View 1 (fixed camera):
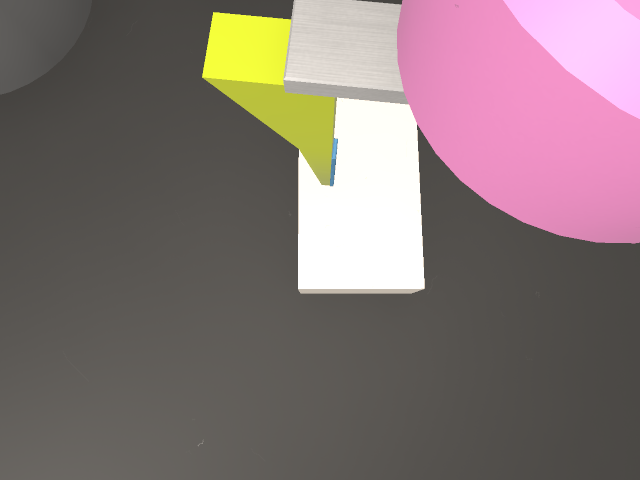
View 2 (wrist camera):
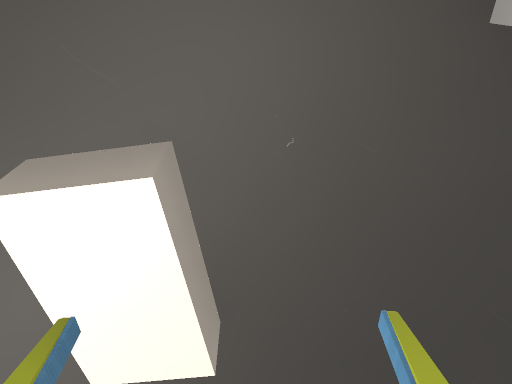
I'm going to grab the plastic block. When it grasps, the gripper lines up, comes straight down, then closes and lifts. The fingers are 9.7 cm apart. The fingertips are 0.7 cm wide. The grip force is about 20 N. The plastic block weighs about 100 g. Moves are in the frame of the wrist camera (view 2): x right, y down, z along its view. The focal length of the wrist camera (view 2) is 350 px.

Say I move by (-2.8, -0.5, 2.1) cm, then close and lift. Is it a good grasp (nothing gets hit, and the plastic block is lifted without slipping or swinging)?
Yes.
